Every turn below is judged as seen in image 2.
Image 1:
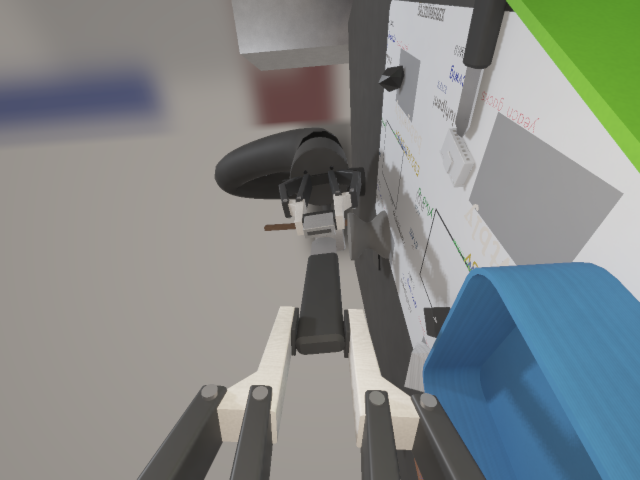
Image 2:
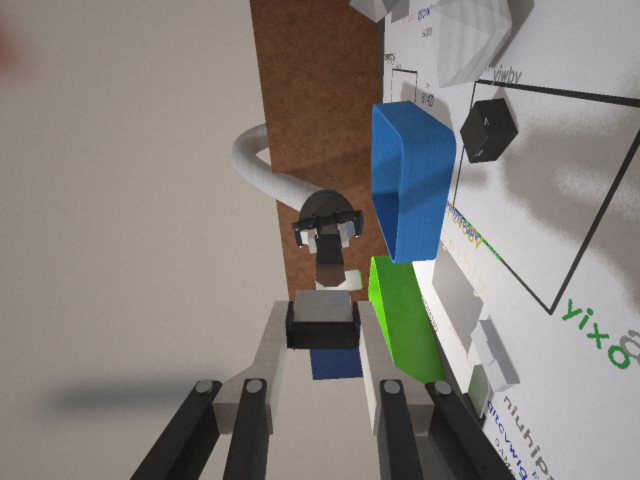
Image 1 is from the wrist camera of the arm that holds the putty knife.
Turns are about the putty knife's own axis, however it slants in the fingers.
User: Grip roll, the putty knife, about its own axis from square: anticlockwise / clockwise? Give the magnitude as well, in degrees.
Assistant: clockwise, 10 degrees
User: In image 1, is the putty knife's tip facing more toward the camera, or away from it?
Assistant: away
